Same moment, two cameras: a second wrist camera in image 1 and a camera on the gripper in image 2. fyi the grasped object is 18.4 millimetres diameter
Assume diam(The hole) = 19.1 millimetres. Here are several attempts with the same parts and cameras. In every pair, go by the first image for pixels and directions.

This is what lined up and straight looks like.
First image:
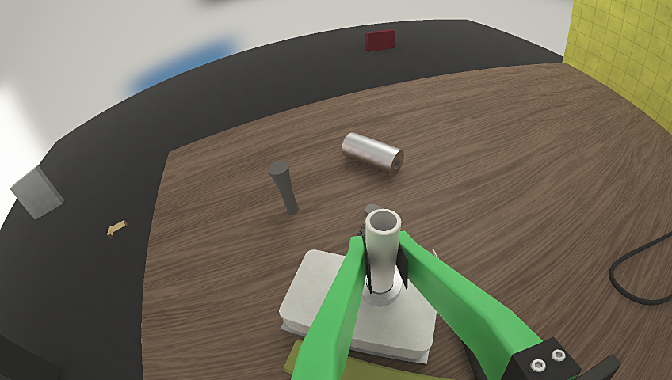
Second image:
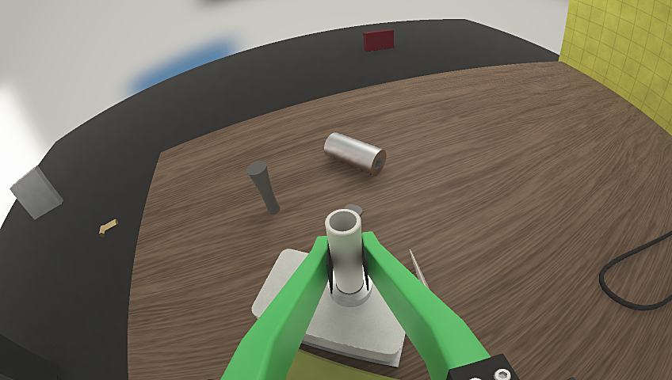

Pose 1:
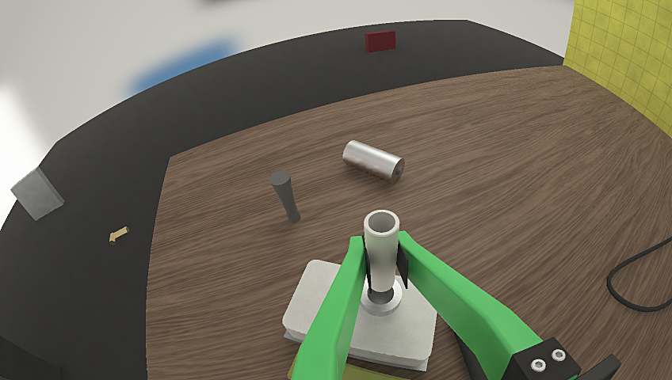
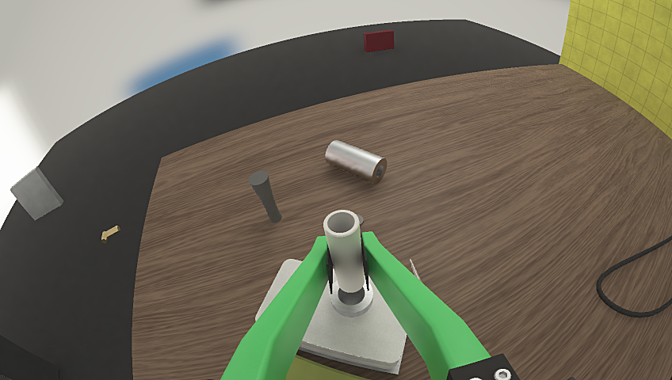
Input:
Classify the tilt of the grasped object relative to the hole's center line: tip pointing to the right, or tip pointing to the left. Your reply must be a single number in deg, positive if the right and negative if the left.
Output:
2
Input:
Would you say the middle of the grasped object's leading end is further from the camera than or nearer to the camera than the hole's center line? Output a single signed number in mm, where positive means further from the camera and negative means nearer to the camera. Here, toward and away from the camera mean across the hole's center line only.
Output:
4.7
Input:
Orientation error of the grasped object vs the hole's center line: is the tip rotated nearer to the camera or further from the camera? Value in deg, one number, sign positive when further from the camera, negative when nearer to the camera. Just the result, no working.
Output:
1
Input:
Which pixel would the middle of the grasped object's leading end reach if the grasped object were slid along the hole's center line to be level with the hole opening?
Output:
[380, 286]
